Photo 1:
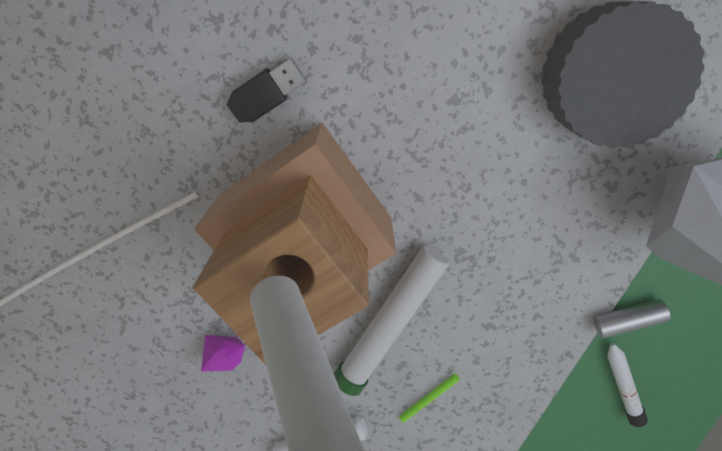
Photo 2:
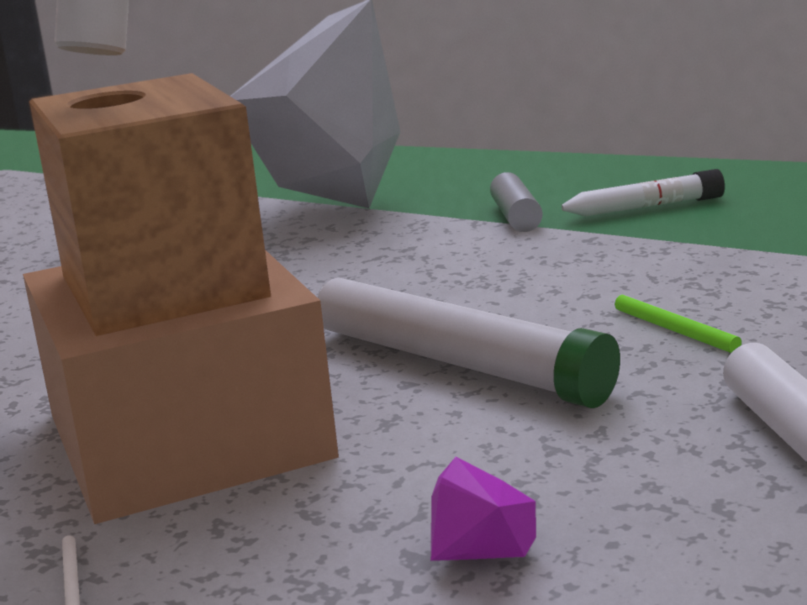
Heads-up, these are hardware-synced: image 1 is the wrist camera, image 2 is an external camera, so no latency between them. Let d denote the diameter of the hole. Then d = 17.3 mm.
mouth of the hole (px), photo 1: (288, 277)
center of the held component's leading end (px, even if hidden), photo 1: (274, 294)
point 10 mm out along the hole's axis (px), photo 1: (284, 292)
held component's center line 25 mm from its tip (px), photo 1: (290, 344)
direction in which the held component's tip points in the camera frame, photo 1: [-0.33, -0.46, 0.83]
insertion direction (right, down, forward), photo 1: [0.00, -0.40, 0.92]
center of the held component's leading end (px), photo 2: (90, 50)
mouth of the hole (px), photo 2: (106, 99)
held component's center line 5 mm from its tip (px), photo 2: (91, 29)
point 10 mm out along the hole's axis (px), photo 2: (99, 57)
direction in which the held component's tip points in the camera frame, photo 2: [-0.08, 1.00, 0.06]
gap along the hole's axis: 0.0122 m
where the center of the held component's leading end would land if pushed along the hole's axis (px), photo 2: (99, 102)
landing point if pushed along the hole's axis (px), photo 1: (279, 276)

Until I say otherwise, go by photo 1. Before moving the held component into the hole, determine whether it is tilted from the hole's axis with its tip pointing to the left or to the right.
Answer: left
